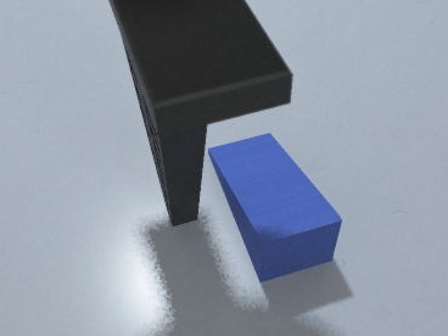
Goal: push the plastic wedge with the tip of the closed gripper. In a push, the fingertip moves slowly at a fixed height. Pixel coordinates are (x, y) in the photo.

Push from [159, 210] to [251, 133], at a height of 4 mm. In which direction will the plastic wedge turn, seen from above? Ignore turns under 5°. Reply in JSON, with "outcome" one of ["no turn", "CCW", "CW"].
{"outcome": "CW"}
